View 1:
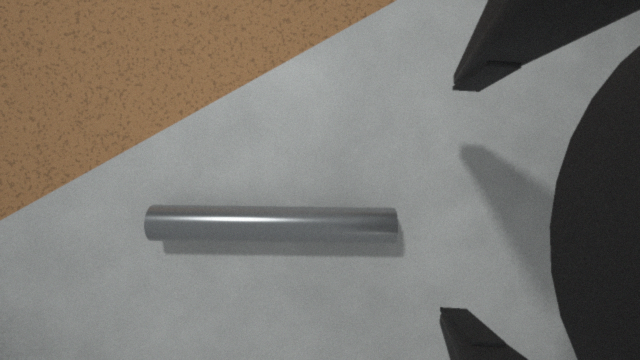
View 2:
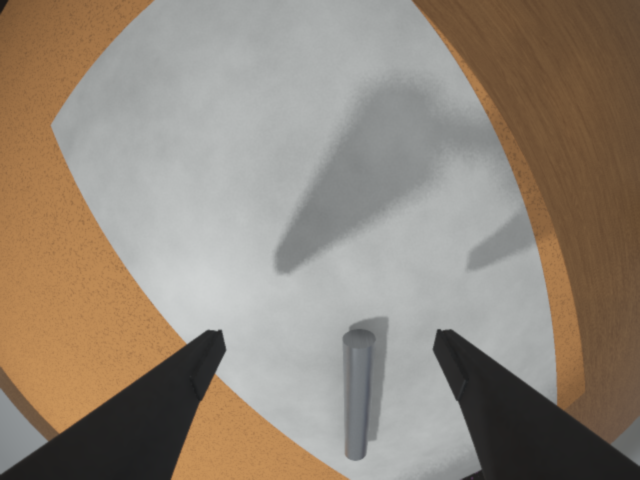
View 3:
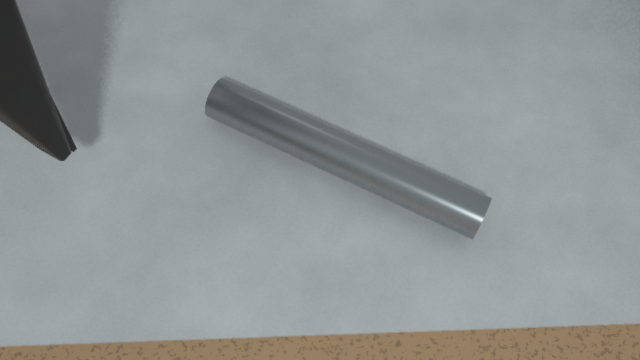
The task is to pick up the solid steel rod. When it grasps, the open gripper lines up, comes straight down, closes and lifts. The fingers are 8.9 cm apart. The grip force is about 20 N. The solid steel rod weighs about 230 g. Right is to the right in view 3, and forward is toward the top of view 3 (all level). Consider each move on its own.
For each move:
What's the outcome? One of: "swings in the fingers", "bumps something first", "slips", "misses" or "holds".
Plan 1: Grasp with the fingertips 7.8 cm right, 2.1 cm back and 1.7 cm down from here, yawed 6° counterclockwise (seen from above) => misses
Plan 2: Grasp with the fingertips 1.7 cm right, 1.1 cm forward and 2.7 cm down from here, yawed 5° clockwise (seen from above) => misses
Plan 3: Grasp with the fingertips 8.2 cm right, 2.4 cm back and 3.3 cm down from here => holds
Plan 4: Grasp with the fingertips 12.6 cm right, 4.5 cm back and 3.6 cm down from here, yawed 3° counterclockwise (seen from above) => holds
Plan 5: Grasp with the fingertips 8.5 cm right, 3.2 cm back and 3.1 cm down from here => holds
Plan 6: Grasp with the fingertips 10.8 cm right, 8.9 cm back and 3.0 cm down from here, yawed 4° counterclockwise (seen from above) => bumps something first
